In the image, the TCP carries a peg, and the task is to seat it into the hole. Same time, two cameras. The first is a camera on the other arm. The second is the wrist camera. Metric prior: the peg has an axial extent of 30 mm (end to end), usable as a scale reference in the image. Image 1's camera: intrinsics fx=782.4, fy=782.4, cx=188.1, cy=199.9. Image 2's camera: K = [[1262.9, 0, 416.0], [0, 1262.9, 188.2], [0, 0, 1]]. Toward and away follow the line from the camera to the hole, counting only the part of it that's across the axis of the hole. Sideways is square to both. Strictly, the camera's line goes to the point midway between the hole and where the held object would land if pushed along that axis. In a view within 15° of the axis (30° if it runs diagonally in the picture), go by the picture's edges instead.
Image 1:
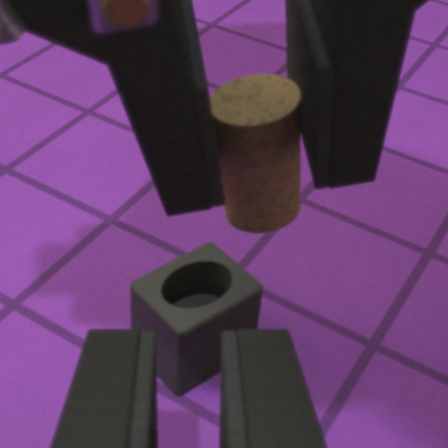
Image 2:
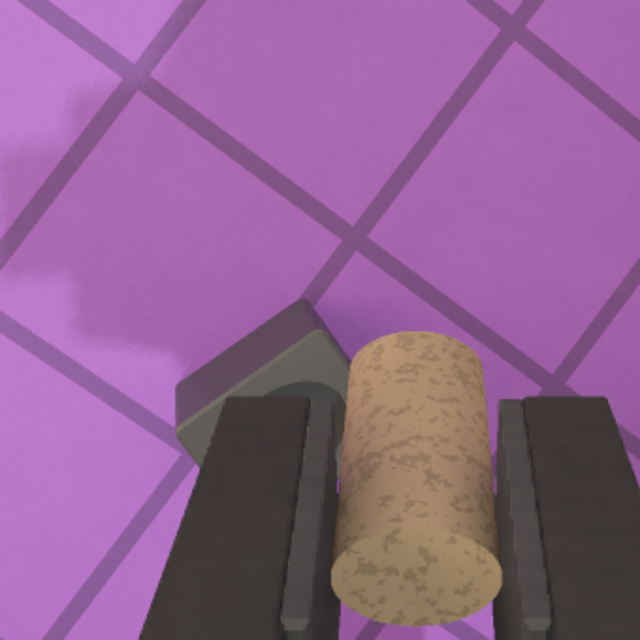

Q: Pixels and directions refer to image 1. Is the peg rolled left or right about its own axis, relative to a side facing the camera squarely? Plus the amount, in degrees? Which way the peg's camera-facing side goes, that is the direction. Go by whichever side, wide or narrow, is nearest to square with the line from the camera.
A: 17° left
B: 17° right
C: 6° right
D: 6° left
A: C
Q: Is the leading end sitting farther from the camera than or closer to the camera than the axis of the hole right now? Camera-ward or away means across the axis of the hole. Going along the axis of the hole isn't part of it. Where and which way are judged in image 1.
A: farther
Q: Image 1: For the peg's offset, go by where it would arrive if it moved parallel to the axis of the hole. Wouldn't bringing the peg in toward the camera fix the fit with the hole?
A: Yes
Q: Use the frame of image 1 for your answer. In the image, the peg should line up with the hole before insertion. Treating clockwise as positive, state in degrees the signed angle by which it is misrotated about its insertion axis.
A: +32°
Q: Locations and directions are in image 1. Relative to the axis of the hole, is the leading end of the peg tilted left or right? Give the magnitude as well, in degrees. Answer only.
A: 7° right
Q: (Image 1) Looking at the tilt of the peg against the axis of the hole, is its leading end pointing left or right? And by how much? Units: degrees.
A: 7° right
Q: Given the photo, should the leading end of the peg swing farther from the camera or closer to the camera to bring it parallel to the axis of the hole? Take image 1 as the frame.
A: closer
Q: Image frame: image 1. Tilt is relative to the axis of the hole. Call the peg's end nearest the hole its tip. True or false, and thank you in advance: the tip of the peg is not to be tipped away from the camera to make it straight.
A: True
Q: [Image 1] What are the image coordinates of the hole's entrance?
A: (197, 283)
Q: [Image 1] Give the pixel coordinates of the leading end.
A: (262, 209)
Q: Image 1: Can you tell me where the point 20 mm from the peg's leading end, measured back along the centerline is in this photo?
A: (257, 141)
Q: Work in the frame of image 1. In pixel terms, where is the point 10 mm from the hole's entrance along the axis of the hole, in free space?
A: (200, 241)
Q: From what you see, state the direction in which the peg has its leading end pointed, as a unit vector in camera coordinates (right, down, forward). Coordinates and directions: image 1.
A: [0.12, 0.54, 0.83]
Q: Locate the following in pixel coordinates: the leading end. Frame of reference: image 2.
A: (416, 372)
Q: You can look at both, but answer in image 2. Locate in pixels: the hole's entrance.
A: (287, 434)
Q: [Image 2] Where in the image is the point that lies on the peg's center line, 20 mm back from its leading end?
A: (416, 497)
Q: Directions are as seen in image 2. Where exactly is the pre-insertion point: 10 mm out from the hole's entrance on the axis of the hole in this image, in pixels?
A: (297, 465)
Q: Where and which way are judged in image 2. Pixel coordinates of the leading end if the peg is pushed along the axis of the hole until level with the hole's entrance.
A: (399, 350)
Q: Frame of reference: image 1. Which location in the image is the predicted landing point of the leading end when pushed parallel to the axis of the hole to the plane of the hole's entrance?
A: (257, 248)
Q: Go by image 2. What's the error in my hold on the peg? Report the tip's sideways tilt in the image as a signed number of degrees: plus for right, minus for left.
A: 17°
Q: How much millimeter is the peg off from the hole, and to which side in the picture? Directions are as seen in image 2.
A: 14.5 mm to the right
